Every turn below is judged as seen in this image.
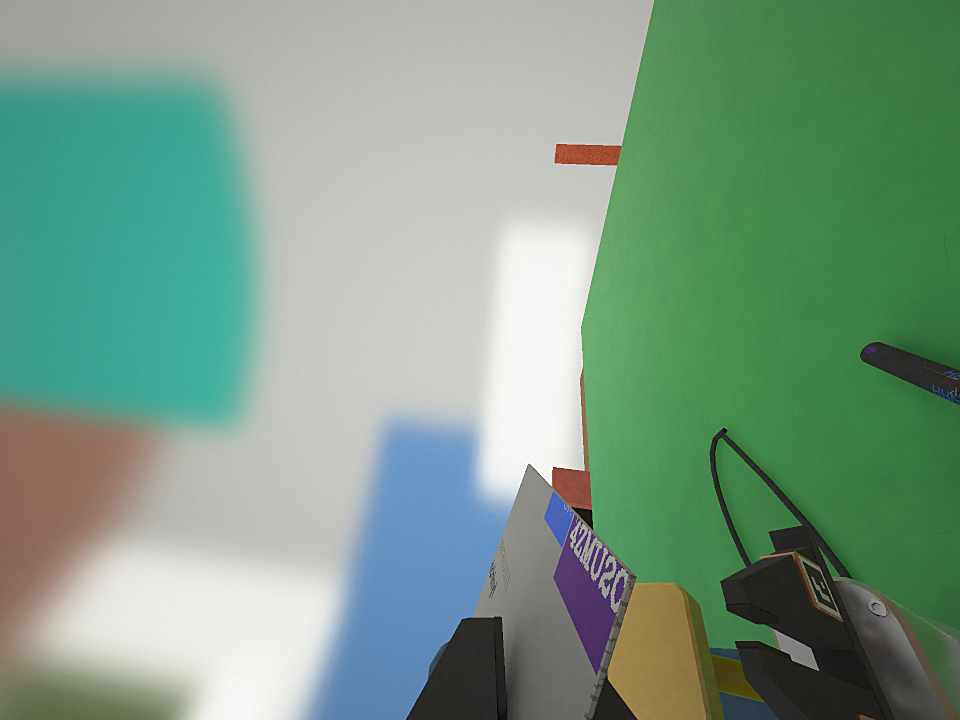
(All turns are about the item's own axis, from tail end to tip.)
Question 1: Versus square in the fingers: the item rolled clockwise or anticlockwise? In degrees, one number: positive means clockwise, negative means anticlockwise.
21
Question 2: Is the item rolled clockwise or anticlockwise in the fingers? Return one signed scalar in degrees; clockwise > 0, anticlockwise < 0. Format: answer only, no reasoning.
21
